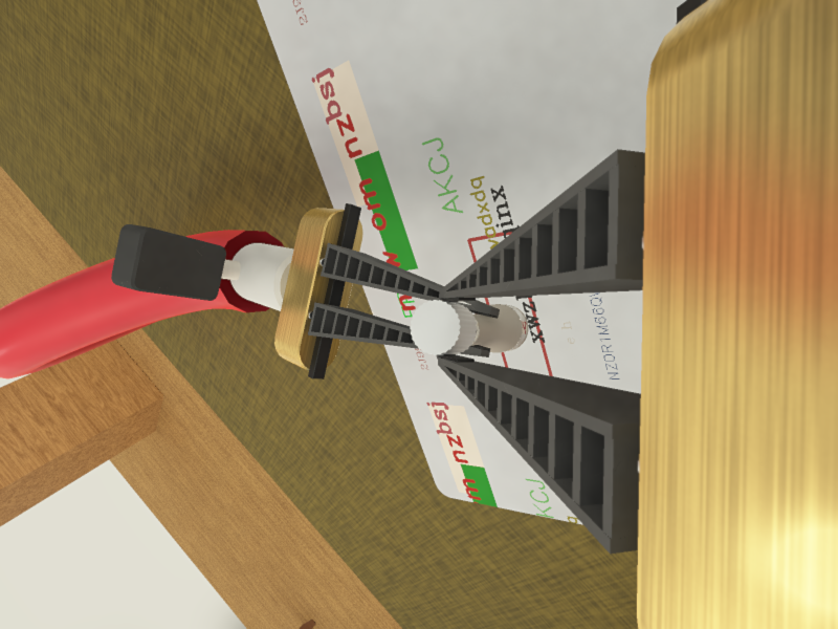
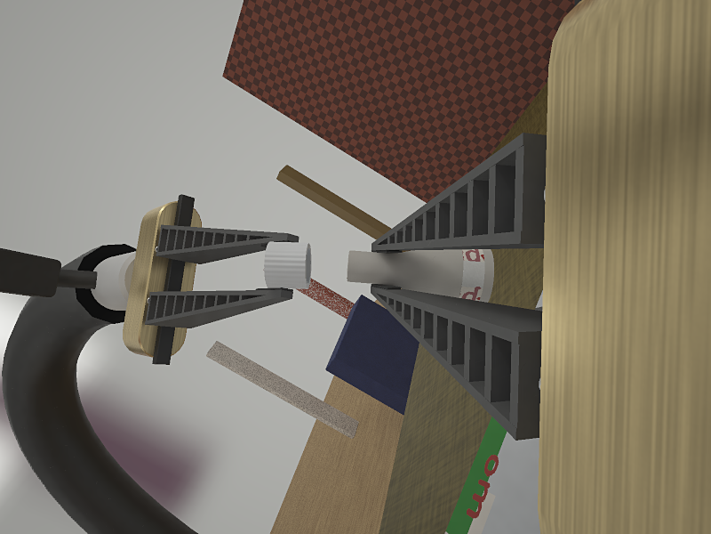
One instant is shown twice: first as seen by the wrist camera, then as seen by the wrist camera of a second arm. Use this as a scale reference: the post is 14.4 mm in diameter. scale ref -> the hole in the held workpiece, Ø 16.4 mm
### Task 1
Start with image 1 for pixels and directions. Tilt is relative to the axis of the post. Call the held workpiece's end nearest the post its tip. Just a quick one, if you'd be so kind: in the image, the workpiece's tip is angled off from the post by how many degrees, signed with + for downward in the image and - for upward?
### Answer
+2.9°

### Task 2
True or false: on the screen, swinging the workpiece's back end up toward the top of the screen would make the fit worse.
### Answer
True

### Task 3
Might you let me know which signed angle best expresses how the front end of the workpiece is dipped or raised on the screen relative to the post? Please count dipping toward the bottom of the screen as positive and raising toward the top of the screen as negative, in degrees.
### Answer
+2.9°

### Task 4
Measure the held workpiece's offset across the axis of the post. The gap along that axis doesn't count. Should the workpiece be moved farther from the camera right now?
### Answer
Yes

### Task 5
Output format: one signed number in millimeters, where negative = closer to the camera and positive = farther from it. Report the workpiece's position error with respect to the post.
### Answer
-2.2

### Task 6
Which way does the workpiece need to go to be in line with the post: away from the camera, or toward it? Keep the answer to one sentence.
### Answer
It needs to go away from the camera.

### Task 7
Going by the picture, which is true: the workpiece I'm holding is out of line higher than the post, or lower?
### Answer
higher

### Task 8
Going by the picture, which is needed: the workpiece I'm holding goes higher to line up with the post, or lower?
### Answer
lower

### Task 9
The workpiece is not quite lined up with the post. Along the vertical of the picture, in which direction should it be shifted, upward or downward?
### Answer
Downward
